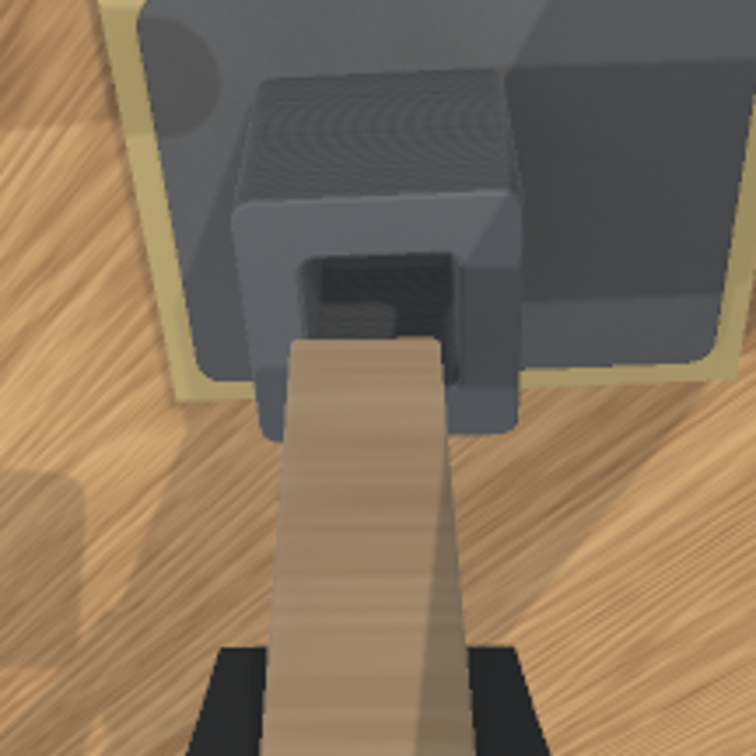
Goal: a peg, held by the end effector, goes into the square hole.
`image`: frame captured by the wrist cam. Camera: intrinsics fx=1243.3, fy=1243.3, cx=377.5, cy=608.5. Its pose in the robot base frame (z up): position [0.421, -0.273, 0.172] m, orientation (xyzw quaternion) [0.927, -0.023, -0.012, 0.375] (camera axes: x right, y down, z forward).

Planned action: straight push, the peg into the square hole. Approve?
No. Twist the peg 3 deg counterclockwise, as seen from its back end. Move the peg 2 mm right. Then push it straight in.

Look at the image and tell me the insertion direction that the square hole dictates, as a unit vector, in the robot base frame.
[0.00, 0.00, -1.00]

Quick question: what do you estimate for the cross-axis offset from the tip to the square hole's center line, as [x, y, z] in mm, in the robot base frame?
[1.9, 0.4, 0.0]

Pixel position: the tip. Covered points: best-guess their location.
(365, 398)

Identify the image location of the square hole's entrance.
(383, 328)

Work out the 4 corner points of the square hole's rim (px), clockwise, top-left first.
(299, 262), (459, 255), (460, 389), (313, 395)

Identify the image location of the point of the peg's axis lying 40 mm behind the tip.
(367, 664)

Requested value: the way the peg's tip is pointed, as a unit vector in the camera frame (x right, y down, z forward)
[-0.01, -0.70, 0.72]

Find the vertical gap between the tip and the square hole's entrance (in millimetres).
13 mm

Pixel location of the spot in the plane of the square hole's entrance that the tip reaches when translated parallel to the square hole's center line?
(367, 332)

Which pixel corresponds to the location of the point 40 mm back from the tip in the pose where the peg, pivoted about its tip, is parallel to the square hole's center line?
(359, 664)

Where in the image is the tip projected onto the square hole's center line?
(383, 394)
